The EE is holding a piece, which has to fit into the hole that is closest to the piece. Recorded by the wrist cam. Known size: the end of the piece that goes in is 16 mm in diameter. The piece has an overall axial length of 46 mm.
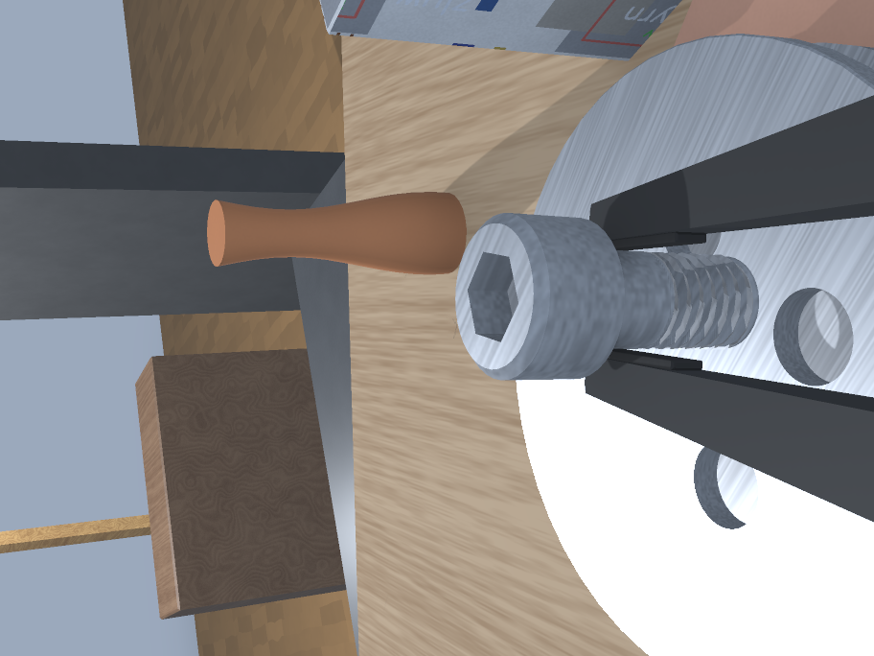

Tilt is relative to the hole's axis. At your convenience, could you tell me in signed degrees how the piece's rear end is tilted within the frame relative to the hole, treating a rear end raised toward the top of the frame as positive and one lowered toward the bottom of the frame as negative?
+3°
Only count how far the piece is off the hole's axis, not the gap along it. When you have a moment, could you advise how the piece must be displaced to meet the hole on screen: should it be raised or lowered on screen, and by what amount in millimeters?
Lowered, 7 mm
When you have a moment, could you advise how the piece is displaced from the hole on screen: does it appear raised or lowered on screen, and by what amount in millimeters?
Raised, 7 mm
